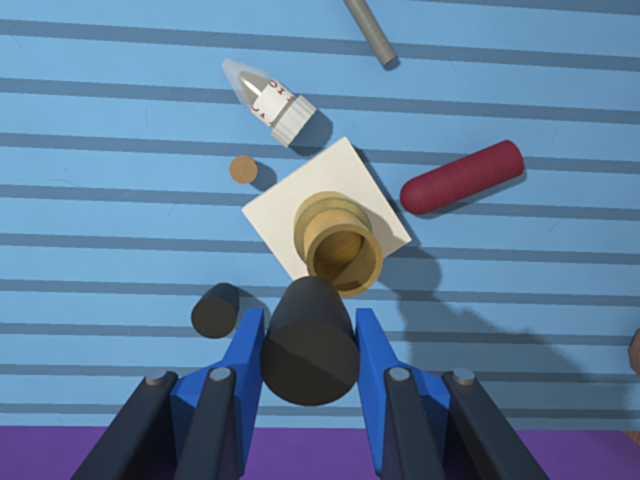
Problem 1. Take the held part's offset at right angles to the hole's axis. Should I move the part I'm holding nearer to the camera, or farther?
I should move it nearer.

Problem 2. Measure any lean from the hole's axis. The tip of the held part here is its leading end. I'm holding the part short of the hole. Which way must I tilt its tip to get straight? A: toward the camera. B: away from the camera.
B

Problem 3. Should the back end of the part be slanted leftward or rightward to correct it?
It should be slanted rightward.

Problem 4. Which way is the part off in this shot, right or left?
It's off to the left.
